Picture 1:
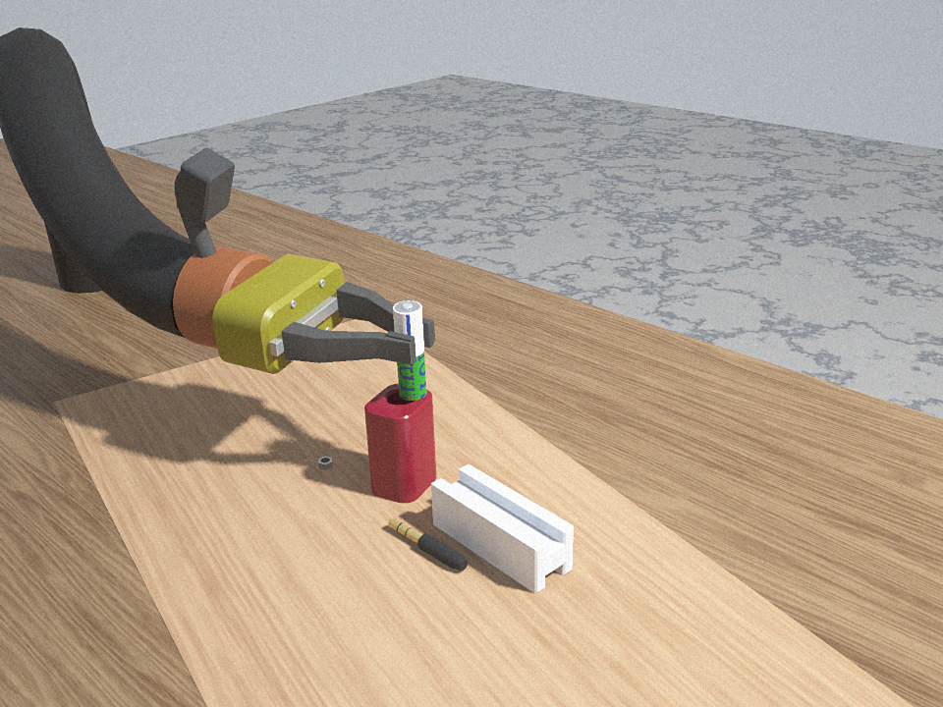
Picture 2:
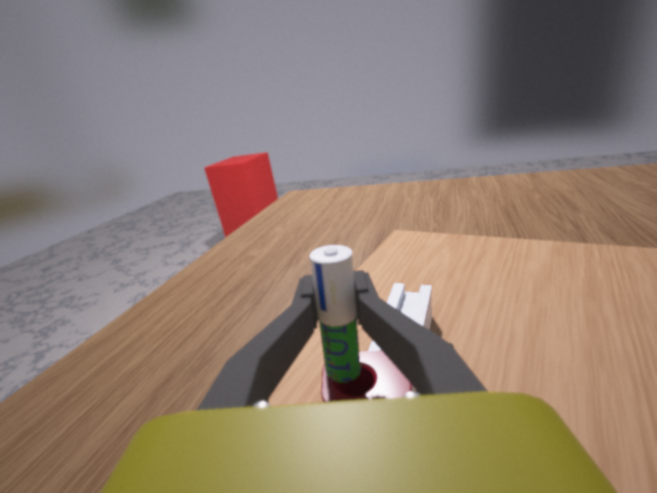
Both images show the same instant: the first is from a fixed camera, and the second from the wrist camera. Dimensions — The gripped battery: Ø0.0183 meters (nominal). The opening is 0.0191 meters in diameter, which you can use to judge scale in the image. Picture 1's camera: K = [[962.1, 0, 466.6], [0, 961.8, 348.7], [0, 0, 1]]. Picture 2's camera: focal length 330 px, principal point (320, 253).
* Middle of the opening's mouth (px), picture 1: (400, 396)
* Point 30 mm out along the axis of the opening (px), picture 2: (347, 329)
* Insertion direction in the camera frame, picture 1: [0.03, 0.90, 0.44]
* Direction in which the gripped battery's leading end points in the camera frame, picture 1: [0.03, 0.87, 0.50]
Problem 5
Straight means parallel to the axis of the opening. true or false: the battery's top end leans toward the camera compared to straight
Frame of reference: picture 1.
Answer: true
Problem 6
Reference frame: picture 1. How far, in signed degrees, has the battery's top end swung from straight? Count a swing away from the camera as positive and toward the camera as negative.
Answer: -3.4°
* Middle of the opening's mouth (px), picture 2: (355, 377)
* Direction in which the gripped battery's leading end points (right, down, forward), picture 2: [0.11, 0.91, 0.40]
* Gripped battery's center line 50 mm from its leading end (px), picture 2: (333, 283)
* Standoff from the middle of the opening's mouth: 0.6 mm
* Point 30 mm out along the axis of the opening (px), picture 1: (398, 356)
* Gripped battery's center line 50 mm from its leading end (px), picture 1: (408, 327)
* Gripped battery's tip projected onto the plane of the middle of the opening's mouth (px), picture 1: (413, 394)
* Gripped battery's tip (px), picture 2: (343, 369)
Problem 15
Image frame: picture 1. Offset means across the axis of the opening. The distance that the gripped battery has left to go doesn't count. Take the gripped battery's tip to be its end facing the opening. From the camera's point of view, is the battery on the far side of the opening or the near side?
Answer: The far side
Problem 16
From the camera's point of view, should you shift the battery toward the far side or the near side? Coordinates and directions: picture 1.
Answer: The near side
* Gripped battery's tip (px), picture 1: (412, 393)
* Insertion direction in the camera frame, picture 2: [0.16, 0.89, 0.42]
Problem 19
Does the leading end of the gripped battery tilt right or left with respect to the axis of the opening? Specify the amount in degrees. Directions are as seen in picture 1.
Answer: Right, 0.1°
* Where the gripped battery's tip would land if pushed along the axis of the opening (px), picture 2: (343, 369)
